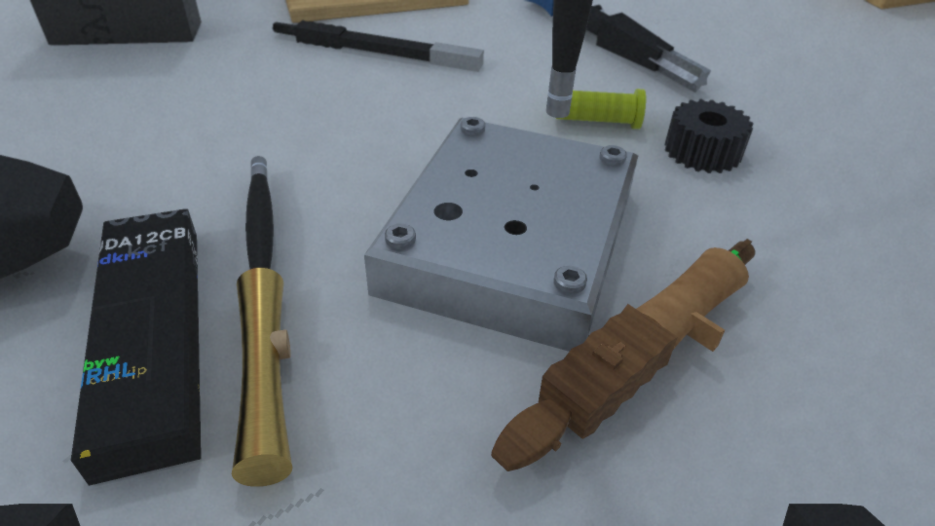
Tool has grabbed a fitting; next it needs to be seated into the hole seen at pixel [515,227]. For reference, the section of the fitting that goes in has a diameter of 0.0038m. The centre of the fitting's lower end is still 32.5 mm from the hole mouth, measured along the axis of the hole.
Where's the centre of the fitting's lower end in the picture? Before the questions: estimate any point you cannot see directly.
(557, 112)
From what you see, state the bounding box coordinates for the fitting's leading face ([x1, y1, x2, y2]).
[545, 107, 569, 118]
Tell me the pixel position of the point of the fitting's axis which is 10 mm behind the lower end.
(565, 53)
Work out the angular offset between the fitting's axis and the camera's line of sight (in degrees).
63°
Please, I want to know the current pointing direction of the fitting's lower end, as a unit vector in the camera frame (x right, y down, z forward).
[-0.04, 0.76, 0.65]
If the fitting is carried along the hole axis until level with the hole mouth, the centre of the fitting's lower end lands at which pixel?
(538, 259)
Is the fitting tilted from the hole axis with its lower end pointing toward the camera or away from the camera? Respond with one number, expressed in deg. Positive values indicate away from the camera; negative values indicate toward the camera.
-3
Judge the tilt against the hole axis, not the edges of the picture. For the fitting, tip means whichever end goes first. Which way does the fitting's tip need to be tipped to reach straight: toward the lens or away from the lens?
Away from the lens, by 3°.
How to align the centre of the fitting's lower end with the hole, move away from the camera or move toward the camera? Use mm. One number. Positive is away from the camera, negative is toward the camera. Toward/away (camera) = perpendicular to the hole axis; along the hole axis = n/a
9
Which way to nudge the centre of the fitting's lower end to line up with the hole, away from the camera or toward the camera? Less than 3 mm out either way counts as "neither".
Away
